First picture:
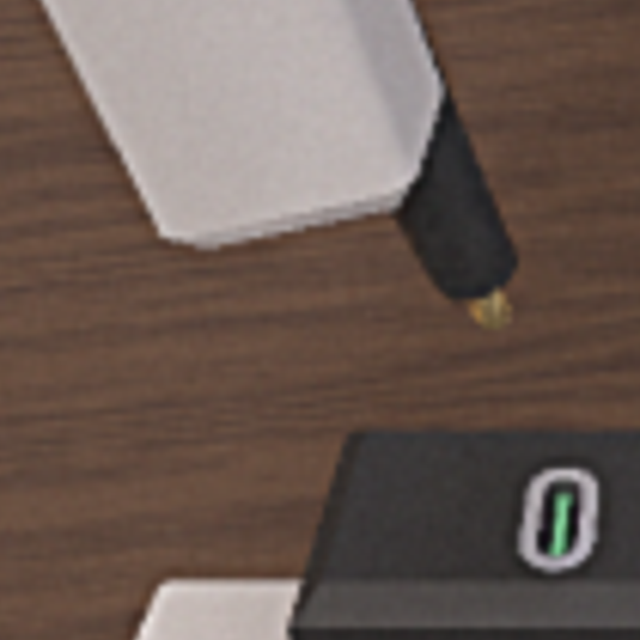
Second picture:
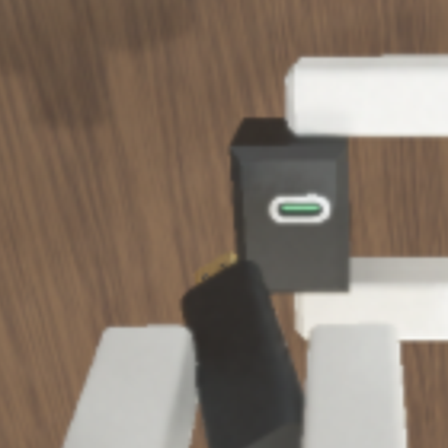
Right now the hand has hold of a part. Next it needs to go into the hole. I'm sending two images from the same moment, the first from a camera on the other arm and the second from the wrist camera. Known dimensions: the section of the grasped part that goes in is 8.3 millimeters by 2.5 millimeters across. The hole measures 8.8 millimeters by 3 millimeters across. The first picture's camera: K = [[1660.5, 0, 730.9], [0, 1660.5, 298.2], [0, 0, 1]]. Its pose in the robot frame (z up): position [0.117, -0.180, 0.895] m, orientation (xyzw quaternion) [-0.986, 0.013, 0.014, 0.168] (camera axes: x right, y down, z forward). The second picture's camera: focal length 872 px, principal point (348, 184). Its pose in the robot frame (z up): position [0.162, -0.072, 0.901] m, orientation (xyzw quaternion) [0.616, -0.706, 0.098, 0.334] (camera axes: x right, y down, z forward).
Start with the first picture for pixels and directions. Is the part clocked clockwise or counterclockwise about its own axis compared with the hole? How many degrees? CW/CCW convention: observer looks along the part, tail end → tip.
counterclockwise, 28°
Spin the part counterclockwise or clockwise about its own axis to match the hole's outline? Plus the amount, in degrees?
clockwise, 28°
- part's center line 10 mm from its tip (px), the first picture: (442, 210)
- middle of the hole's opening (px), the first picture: (559, 517)
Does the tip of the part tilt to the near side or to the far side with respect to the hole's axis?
far side
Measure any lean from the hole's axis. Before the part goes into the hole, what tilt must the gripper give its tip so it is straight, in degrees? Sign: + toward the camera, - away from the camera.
+14°
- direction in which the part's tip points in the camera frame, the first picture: [0.17, 0.63, 0.76]
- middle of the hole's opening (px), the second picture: (299, 209)
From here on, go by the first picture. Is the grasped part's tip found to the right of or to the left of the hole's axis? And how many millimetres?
left, 4 mm
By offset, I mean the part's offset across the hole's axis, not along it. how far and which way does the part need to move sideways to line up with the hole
4 mm right
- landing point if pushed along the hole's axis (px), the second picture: (222, 244)
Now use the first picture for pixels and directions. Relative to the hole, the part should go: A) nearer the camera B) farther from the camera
A
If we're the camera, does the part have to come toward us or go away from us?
toward us
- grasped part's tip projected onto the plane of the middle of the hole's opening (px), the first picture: (491, 395)
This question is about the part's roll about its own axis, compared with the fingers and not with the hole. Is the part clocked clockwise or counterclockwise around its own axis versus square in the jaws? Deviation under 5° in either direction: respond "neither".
counterclockwise
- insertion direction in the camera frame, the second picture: [0.00, -0.32, 0.95]
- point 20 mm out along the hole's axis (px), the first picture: (542, 295)
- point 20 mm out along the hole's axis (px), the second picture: (293, 250)
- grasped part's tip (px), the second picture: (214, 265)
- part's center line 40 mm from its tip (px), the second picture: (255, 417)
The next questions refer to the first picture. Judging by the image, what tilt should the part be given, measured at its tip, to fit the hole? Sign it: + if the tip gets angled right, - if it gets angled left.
-12°
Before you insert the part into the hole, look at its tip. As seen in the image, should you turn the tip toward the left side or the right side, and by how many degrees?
The left side, 12 degrees
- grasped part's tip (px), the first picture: (481, 295)
